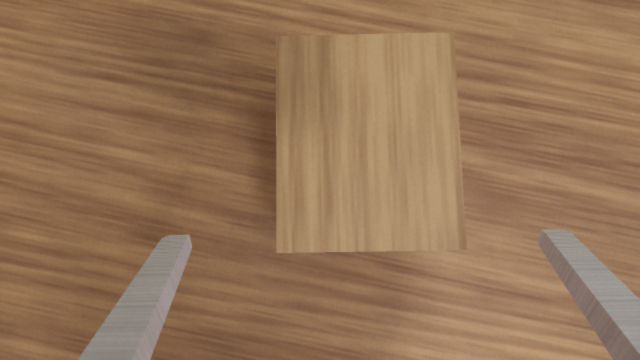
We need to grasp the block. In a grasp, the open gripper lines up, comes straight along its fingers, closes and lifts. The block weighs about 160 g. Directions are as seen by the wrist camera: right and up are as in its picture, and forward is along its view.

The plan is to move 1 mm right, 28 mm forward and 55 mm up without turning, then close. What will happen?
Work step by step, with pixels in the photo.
Open fingertips: (223, 60) and (493, 55)
Their height above the table: 66 mm
Way in: clear.
The fingers overlap it by 12 mm from their tips.
Width at the pads: 54 mm
Once gripped, the pads press on it head-on.
Weight: about 160 g
Center of mass: (357, 159)
The pads can hold that.
Answer: It's held firmly, and lifts cleanly.
